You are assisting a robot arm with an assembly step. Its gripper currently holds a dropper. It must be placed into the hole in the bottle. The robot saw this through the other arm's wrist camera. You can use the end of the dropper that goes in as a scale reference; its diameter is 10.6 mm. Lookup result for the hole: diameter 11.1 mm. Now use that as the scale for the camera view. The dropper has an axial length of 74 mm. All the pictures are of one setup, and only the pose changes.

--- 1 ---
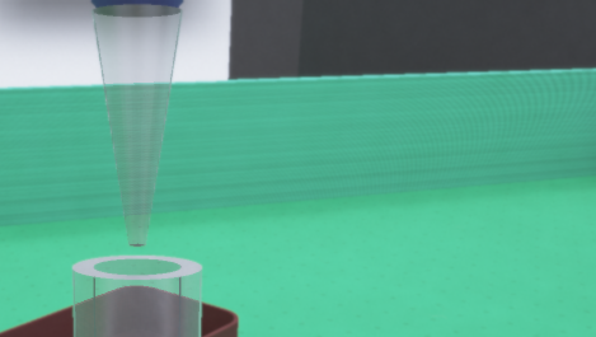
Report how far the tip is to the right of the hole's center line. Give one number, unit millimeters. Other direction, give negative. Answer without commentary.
0.0
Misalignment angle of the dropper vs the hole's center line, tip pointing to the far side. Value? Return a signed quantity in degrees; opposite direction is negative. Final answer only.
0
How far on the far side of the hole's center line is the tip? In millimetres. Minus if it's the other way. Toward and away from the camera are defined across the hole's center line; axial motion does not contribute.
0.0
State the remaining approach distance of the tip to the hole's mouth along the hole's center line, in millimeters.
2.7 mm

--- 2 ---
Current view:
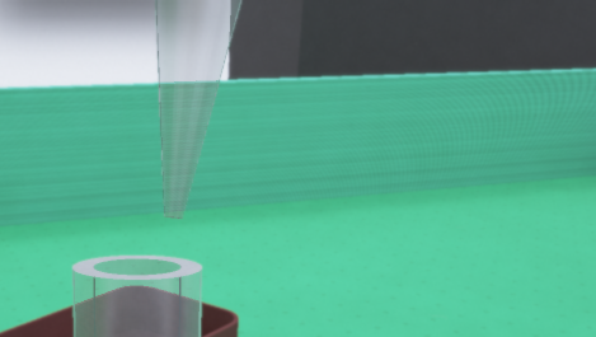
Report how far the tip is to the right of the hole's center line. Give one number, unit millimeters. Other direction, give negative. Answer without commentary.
+4.3
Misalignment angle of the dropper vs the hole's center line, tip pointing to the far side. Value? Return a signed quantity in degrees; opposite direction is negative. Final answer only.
-4
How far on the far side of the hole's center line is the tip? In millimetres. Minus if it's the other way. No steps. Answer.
-6.5
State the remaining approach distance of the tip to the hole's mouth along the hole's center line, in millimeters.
7.0 mm

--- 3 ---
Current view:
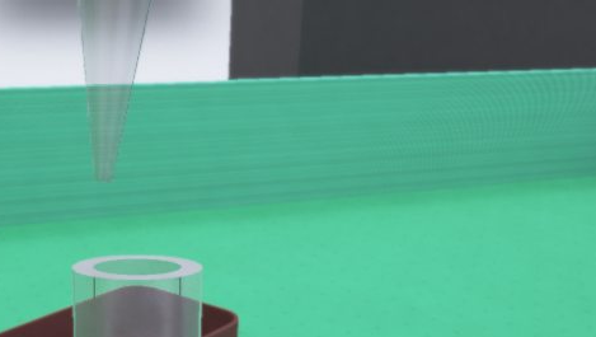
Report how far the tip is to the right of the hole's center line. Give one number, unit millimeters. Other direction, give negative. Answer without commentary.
-4.2
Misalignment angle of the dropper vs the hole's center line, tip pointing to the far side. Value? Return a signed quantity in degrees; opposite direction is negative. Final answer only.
-3
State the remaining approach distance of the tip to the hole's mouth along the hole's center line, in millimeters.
10.6 mm

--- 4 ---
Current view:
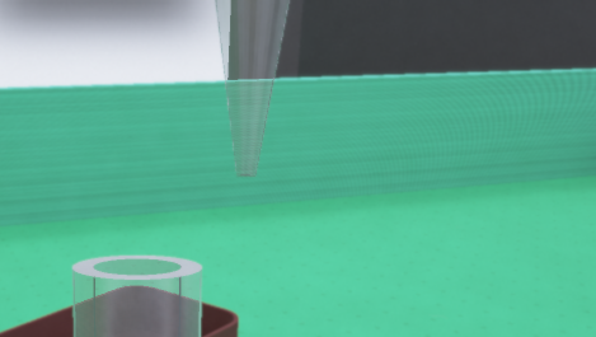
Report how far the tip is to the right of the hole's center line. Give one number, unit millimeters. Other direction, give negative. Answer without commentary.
+12.7
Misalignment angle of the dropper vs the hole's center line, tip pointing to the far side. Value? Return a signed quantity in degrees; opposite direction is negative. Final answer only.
0
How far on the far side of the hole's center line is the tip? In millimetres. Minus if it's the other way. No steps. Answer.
-7.5
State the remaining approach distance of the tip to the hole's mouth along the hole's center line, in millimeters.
11.9 mm

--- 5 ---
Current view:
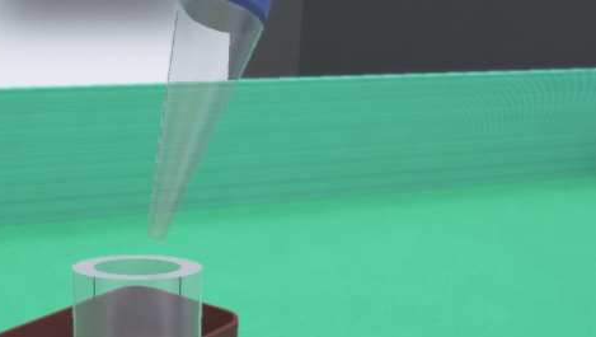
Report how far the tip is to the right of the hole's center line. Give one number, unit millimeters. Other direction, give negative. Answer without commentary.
+2.2
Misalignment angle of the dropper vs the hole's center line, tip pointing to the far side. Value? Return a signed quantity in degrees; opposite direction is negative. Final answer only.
-13
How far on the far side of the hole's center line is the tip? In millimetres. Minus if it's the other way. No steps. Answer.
-3.6
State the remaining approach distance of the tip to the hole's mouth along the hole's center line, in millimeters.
4.1 mm

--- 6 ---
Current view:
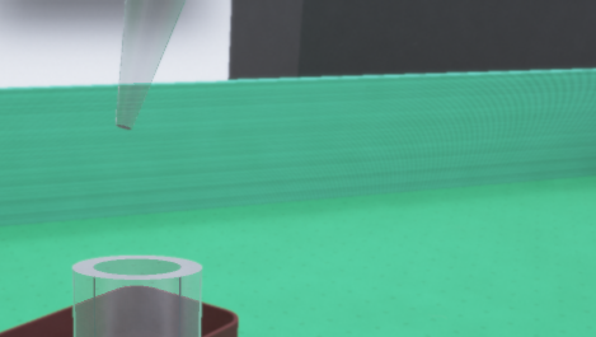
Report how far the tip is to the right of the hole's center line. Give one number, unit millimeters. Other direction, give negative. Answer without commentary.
-1.7
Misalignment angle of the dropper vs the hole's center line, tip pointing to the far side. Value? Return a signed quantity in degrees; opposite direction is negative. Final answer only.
+10
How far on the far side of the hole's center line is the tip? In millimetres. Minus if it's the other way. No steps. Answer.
+2.4
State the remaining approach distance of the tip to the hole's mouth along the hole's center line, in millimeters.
17.0 mm

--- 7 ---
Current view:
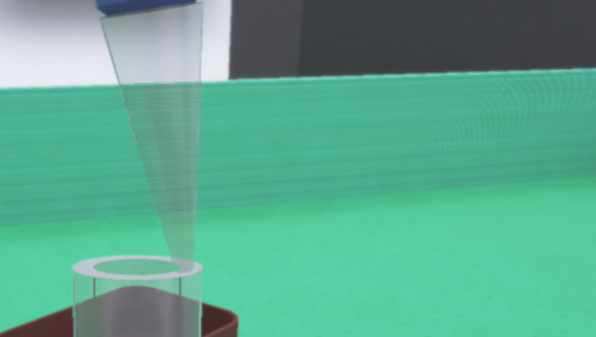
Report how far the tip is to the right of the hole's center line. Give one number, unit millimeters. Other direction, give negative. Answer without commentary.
+5.6
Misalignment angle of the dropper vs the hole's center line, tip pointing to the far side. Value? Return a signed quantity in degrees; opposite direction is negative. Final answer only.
+6
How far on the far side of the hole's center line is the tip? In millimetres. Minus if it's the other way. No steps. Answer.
-10.0
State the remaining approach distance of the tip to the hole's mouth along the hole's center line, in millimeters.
1.5 mm

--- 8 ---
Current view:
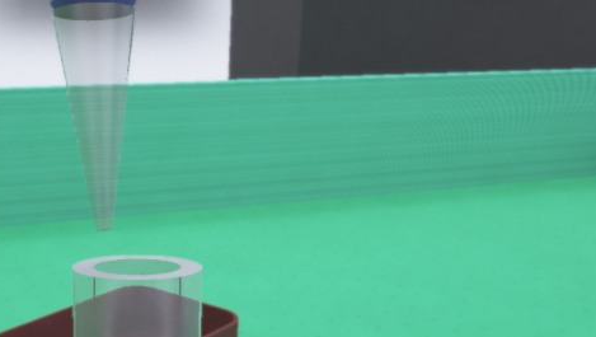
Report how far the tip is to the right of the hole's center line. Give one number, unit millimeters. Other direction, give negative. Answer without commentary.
-4.2
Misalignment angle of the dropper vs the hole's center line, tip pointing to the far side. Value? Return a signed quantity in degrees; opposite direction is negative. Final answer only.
-4
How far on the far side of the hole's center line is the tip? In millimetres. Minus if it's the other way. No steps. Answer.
+6.1
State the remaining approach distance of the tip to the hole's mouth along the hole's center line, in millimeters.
3.8 mm
